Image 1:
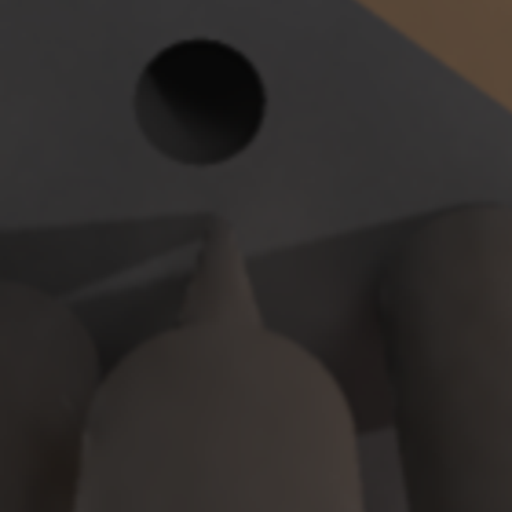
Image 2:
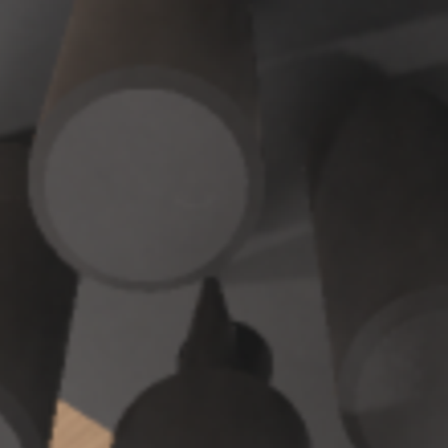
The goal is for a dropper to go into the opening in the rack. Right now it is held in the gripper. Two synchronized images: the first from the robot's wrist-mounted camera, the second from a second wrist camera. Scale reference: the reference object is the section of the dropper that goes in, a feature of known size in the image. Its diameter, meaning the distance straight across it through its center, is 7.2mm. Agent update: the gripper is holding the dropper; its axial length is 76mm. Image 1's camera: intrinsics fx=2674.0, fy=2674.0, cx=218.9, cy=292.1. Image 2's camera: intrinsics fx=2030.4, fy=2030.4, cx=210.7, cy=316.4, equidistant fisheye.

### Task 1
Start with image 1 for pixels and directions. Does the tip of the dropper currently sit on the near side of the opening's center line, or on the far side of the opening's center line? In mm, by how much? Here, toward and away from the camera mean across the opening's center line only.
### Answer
far side, 7.3 mm
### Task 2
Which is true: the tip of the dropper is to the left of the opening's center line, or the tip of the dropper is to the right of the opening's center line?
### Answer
right
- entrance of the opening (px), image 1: x=200, y=102
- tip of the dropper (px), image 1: x=219, y=227
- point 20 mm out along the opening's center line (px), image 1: x=197, y=214
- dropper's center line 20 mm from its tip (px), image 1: x=219, y=355
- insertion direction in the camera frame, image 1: [0.00, -0.36, 0.93]
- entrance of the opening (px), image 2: x=225, y=364
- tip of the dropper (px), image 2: x=211, y=285
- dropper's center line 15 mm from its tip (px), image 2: x=211, y=359
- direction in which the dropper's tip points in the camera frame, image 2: [0.00, -0.37, 0.93]
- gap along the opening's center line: 1.3 mm
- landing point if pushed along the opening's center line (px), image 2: x=211, y=279
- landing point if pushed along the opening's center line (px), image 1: x=219, y=220
